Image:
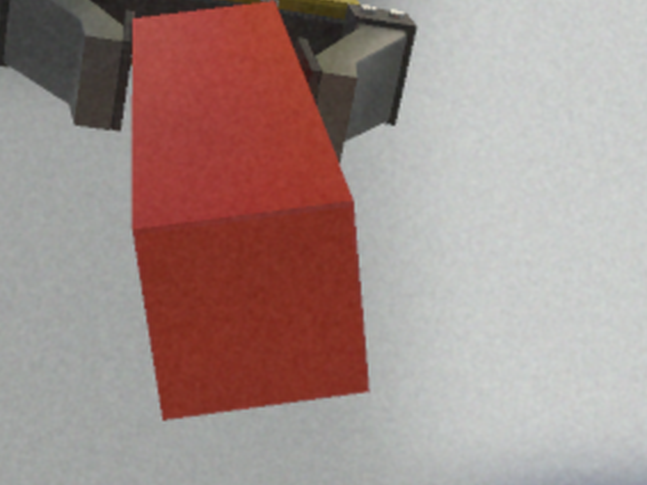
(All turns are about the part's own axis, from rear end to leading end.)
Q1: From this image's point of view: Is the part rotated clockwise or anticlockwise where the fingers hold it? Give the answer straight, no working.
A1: Anticlockwise
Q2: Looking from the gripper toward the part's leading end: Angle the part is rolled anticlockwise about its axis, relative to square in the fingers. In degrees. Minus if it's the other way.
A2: -16
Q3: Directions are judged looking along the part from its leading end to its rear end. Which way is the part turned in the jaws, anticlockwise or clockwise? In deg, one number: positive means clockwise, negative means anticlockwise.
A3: -16
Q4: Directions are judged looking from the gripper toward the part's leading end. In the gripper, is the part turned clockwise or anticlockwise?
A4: Clockwise
